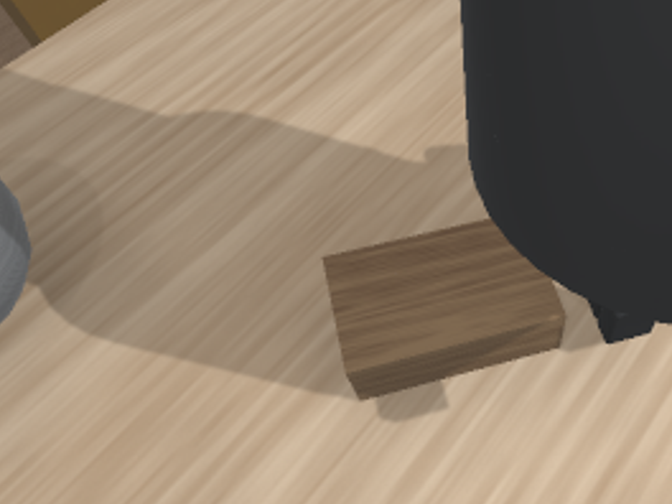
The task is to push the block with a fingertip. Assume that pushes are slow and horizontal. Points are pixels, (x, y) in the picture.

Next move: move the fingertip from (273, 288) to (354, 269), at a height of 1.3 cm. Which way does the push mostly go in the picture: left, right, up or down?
right

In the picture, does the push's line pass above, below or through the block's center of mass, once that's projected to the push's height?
Above it

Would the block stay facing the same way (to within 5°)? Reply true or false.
false
